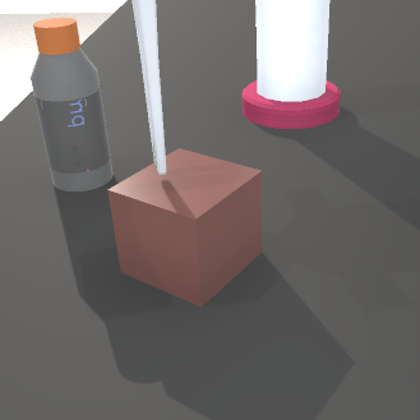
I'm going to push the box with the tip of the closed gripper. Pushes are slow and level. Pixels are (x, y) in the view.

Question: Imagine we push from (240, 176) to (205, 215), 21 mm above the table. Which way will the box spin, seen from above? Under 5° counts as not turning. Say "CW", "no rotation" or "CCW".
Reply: no rotation
